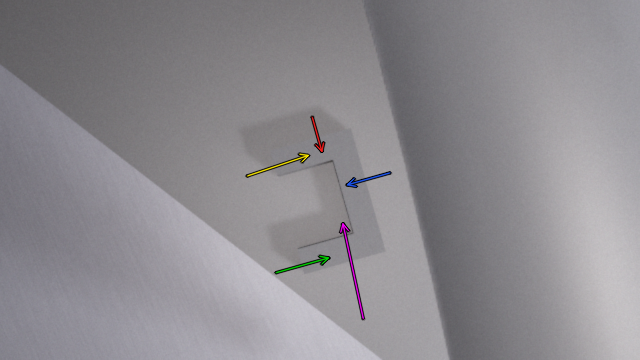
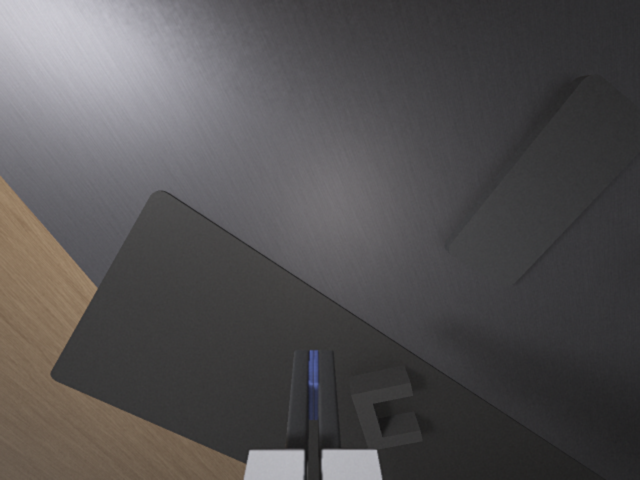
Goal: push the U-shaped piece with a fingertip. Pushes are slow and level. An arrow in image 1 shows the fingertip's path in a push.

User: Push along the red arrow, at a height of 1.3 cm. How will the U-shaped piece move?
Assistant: It slides along with almost no turn.
